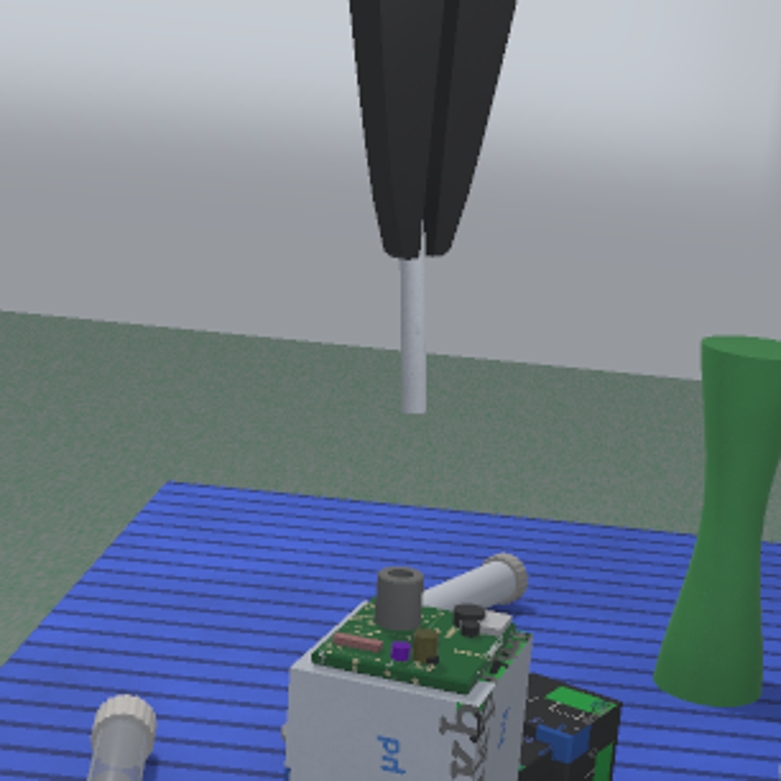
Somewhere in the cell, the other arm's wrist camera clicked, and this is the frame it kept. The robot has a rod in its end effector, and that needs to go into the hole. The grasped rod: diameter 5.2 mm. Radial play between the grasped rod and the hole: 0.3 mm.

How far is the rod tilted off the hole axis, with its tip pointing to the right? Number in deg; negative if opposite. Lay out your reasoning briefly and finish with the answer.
Tip at (414, 411)
30 mm back along its center line: (412, 270)
If it were straight, that would be at (425, 271)
The difference has a component of 12.7 px to the left
At about 4.78 px/mm, that's 12.7 / 4.78 = 2.7 mm
Its top leans asin(2.7 / 30) = 5° that way, so its tip points to the right
So: +5

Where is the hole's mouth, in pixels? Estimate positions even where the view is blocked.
(401, 573)

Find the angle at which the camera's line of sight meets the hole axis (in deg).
70

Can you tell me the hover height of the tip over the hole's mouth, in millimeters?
37.6

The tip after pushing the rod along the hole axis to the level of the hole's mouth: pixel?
(401, 574)
